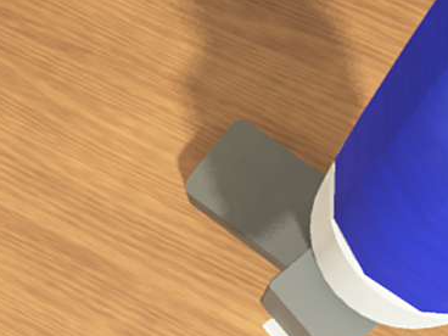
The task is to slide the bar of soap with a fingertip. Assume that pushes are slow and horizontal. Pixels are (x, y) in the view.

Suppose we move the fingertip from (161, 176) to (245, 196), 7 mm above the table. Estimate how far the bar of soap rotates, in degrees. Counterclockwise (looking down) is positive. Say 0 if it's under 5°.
0
